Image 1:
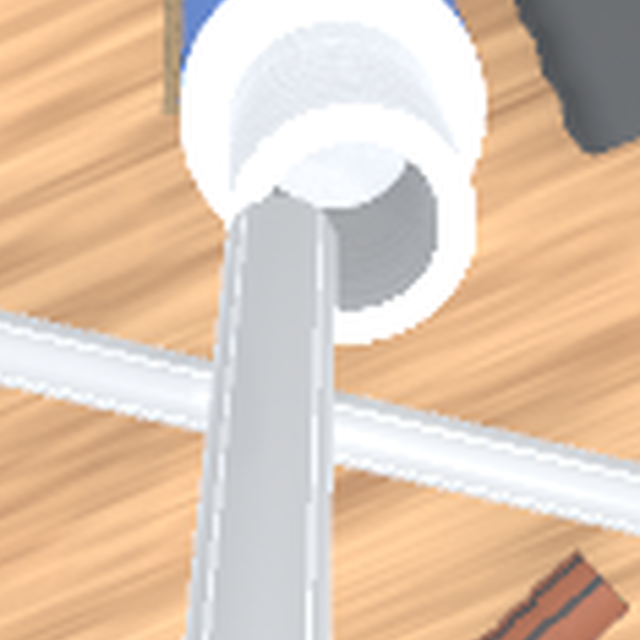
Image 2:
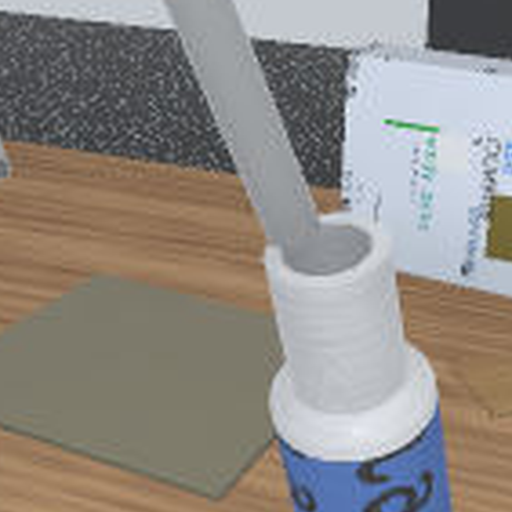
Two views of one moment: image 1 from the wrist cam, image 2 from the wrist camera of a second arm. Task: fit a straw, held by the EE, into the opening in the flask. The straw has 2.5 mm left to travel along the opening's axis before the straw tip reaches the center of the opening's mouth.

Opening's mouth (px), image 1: [352, 227]
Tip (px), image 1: [281, 245]
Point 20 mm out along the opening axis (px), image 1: [365, 306]
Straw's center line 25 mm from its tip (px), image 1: [272, 391]
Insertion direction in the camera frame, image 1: [-0.03, -0.50, 0.86]
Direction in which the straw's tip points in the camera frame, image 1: [0.03, -0.64, 0.77]
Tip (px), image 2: [294, 229]
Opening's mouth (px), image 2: [326, 248]
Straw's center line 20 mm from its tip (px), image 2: [259, 147]
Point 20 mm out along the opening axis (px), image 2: [310, 157]
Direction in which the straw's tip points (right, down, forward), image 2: [0.31, 0.76, 0.57]
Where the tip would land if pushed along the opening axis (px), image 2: [296, 240]
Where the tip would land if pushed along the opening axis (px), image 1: [280, 236]
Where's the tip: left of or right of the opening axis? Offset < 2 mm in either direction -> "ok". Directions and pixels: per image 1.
Left
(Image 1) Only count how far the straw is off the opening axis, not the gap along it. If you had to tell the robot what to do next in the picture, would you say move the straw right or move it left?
I'd say move it right.
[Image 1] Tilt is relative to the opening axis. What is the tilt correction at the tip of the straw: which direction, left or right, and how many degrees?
Left, 5°
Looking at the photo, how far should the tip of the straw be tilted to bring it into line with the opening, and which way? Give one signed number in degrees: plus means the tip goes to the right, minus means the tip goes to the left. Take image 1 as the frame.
-5°
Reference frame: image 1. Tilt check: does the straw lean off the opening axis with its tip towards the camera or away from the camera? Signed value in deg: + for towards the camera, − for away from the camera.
+9
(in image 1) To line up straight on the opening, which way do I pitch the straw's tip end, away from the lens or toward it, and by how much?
Away from the lens, 9°
